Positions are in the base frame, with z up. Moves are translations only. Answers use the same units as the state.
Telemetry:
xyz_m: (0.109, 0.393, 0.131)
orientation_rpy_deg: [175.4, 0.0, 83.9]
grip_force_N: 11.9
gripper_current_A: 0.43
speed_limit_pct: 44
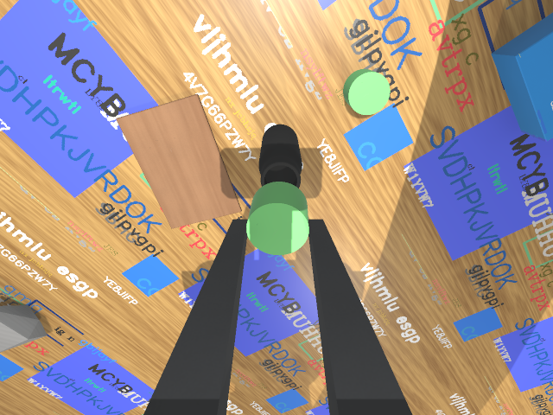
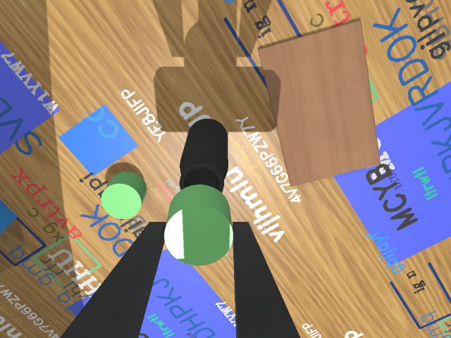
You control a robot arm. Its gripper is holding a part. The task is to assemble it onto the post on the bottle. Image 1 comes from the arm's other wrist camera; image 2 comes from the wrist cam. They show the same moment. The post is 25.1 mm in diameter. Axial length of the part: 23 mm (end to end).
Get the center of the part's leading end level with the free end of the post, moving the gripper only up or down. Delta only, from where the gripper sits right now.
(0.000, 0.000, -0.033)
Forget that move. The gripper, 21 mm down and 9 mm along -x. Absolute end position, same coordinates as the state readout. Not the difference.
(0.100, 0.393, 0.110)
